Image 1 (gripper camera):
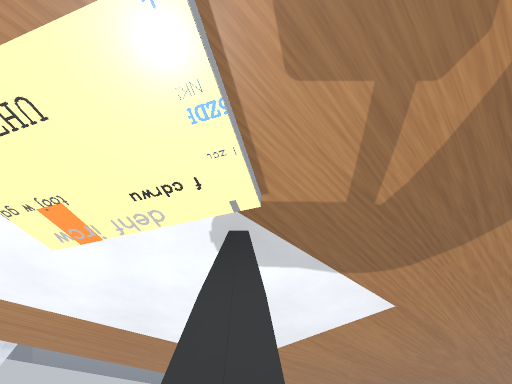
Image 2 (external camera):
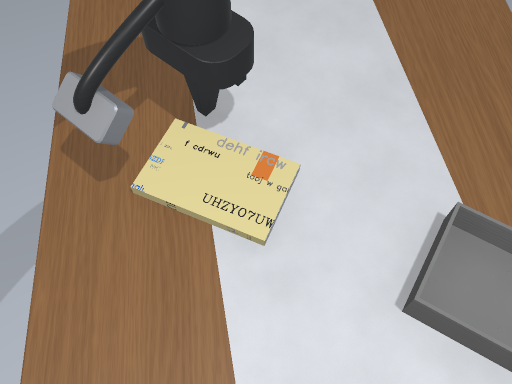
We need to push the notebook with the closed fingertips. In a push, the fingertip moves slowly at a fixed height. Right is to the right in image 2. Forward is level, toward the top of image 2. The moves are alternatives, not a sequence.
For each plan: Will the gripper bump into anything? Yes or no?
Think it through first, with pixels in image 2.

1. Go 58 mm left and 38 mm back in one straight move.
Path of the gripper's tip: (206, 110) to (145, 140)
Height above the table: 5 mm to 5 mm
After 22 mm, a finger hits the notebook at (187, 123).
Answer: Yes

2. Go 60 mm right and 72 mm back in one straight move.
Path of the gripper's tip: (206, 110) to (264, 169)
Height above the table: 5 mm to 5 mm
After 40 mm, a finger hits the notebook at (230, 138).
Answer: Yes
